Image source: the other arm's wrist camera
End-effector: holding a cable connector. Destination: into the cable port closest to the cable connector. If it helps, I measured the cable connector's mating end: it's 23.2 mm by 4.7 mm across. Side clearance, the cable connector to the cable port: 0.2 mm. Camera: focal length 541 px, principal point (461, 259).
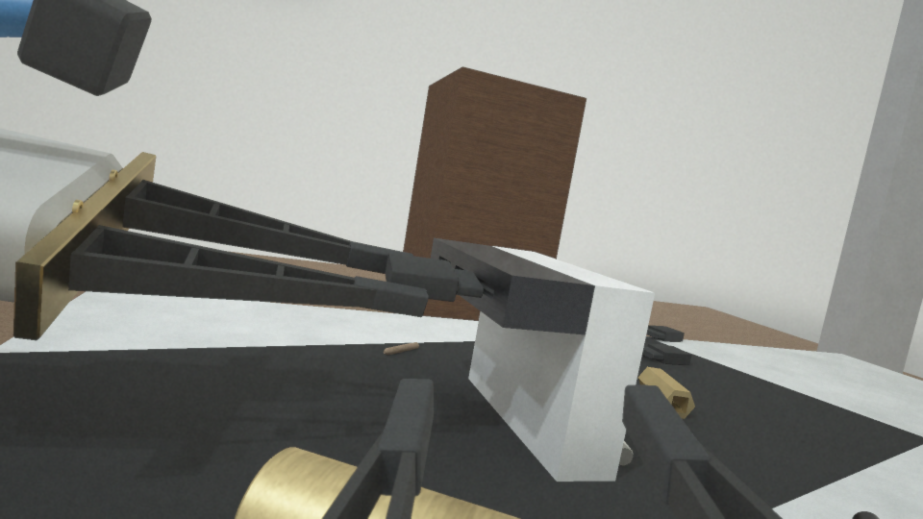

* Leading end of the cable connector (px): (477, 284)
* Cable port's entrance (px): (483, 287)
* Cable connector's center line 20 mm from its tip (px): (432, 278)
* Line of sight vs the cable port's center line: 69 deg
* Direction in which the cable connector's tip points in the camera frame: [0.96, 0.14, 0.24]
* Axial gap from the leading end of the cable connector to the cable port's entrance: 1 mm
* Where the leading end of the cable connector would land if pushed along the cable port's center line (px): (479, 284)

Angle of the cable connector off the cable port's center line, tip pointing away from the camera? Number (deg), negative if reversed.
-5

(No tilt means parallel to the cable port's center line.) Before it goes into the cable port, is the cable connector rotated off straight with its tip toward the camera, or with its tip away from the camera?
It's rotated with its tip toward the camera.

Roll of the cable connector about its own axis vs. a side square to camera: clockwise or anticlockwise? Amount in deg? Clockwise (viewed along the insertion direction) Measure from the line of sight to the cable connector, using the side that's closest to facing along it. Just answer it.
18 deg clockwise

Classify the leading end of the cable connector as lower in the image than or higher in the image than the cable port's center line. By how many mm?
1 mm higher

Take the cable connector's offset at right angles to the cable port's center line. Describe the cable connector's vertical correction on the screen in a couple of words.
Move it down

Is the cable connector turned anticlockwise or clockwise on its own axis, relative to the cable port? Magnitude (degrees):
9 deg clockwise

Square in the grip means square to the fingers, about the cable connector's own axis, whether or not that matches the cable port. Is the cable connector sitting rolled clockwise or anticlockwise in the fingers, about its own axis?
Anticlockwise

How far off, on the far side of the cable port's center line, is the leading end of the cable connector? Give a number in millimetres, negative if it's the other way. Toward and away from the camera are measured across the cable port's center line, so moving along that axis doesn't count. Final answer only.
5
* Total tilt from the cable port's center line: 5 deg
